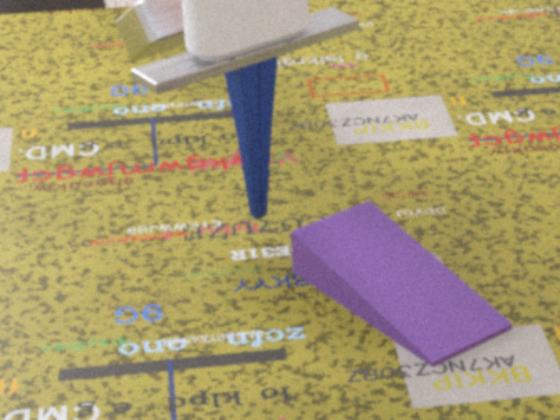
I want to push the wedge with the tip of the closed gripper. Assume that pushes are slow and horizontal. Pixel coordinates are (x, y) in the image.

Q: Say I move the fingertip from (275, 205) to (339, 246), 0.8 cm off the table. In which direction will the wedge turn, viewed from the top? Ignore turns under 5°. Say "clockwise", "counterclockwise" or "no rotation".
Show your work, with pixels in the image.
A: In the image, it goes mostly right.
The center of mass is at (381, 274).
The push's line passes through the center of mass.
Pushing right, through the center of mass, slides it with almost no turn.
Answer: no rotation
